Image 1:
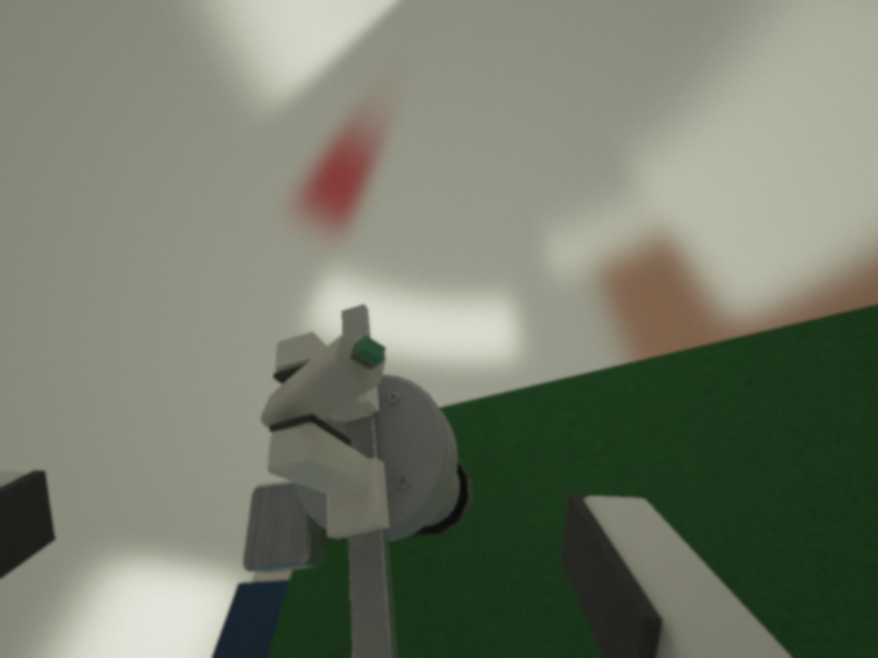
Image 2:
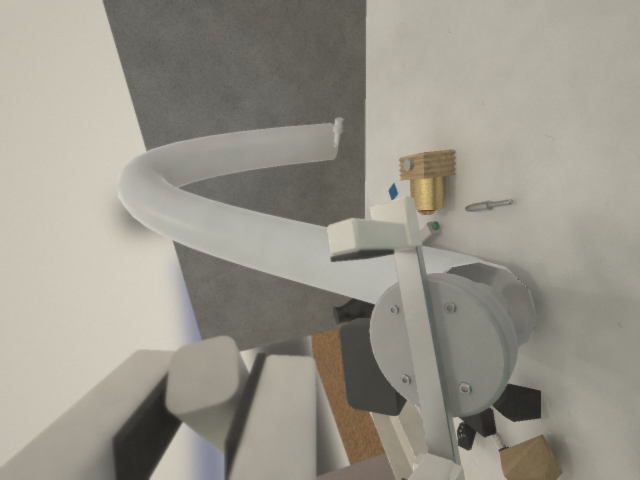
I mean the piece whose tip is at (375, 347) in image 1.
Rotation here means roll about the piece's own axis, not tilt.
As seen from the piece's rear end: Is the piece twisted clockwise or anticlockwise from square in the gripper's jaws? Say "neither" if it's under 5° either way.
anticlockwise
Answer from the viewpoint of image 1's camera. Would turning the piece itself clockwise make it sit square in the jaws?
no
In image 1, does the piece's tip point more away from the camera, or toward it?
toward
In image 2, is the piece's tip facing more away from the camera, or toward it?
away
